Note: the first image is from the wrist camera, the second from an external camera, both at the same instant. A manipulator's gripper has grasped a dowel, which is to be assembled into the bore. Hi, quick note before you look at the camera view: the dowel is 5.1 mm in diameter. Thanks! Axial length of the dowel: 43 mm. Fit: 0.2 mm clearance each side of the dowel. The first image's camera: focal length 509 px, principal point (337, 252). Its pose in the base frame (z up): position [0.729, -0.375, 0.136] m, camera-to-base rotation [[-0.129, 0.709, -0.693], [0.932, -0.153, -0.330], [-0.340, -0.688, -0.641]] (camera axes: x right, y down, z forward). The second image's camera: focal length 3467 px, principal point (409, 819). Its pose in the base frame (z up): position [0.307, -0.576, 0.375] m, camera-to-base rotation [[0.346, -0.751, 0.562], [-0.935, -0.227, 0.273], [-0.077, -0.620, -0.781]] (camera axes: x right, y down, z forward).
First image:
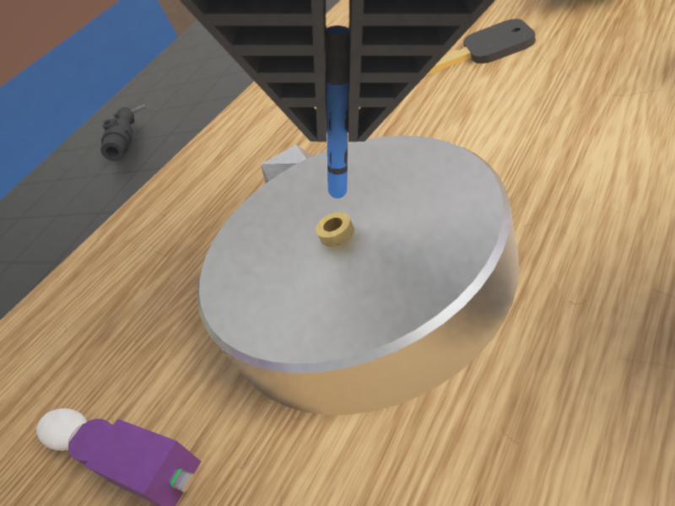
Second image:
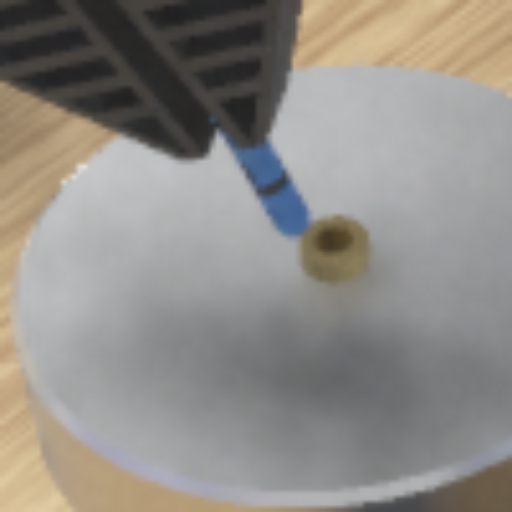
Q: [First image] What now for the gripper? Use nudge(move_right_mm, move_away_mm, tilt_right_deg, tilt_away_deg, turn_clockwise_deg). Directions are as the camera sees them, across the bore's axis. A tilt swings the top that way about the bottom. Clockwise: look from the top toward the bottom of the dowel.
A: nudge(-4.2, -3.5, -19, 6, 0)
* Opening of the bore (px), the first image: (332, 224)
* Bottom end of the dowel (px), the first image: (337, 196)
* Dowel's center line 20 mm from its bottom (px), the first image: (337, 128)
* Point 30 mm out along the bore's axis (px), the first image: (287, 129)
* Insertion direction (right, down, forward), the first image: [0.34, 0.69, 0.64]
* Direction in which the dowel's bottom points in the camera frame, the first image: [0.00, 0.73, 0.68]
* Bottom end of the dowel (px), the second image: (299, 232)
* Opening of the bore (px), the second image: (333, 240)
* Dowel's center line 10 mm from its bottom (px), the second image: (268, 176)
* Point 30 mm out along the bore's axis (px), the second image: (312, 67)
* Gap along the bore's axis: 5.1 mm
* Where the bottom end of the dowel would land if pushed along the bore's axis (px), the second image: (303, 260)
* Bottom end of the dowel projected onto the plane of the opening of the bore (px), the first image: (343, 210)
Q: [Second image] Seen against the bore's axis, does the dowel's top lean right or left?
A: Left
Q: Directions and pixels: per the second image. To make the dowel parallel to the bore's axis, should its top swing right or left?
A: Right
